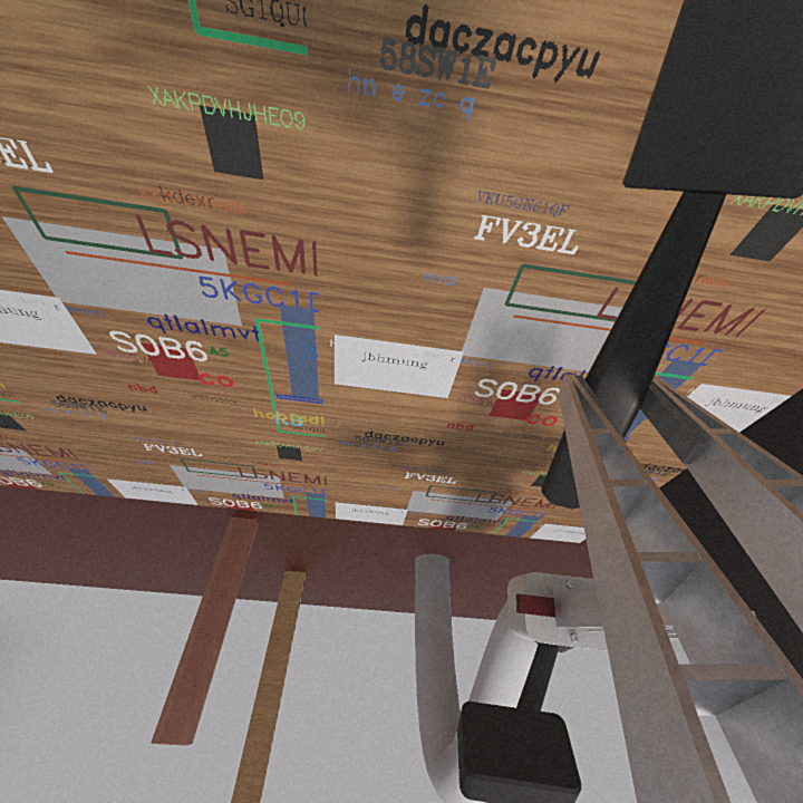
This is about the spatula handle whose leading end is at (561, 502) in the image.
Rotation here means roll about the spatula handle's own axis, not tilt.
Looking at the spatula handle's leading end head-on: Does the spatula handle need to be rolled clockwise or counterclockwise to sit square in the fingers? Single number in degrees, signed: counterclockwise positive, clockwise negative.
-18

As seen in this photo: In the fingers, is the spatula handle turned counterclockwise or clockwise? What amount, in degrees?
clockwise, 18°
